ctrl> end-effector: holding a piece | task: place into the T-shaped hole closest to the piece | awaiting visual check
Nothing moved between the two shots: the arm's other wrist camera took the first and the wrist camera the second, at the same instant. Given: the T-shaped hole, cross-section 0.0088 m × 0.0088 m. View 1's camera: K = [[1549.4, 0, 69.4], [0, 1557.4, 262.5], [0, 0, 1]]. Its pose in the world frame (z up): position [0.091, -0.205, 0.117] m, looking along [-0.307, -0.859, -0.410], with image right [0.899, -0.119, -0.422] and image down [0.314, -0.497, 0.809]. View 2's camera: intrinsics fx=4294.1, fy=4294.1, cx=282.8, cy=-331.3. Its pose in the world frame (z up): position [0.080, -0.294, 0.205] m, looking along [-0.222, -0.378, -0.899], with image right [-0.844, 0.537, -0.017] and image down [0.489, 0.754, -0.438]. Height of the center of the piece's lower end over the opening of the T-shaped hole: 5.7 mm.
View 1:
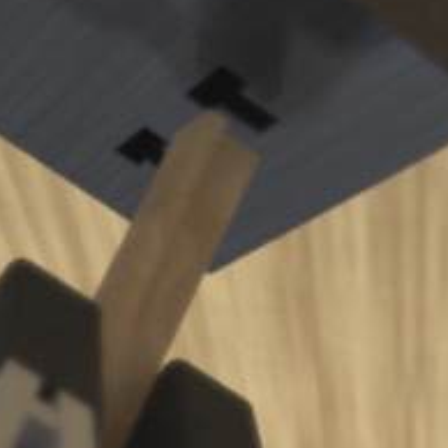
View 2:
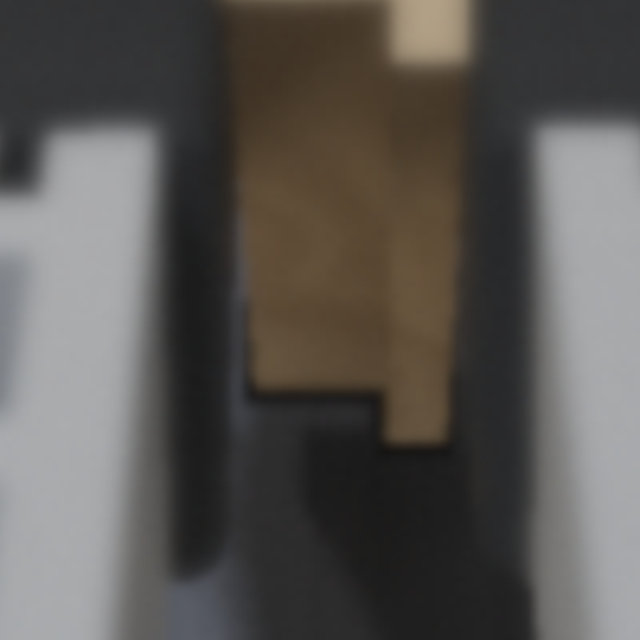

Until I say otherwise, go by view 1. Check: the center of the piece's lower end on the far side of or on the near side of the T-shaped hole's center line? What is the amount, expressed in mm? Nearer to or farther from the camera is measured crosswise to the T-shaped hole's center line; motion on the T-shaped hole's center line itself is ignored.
Near side, 1.6 mm
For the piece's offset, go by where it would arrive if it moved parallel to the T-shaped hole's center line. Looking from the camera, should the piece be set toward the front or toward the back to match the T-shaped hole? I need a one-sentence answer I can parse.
It should be set toward the back.
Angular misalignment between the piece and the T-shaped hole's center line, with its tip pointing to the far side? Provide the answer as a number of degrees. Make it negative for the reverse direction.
0
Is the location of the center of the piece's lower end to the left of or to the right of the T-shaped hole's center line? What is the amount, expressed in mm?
Right, 0.5 mm
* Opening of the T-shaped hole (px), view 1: (235, 105)
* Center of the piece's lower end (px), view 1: (222, 141)
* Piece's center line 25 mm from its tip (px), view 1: (124, 343)
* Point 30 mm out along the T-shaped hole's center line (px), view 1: (119, 341)
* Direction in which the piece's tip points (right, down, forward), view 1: [0.42, -0.81, 0.41]
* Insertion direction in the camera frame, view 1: [0.42, -0.81, 0.41]
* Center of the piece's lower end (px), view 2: (349, 349)
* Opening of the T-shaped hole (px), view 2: (349, 350)
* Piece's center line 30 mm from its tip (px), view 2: (346, 93)
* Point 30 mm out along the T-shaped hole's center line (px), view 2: (346, 104)
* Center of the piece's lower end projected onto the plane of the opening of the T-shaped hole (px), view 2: (349, 389)
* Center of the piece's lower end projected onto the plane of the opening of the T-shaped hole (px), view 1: (243, 99)
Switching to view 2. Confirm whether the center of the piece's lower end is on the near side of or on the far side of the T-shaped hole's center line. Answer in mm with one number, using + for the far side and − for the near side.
-1.7
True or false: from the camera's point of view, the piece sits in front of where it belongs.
True
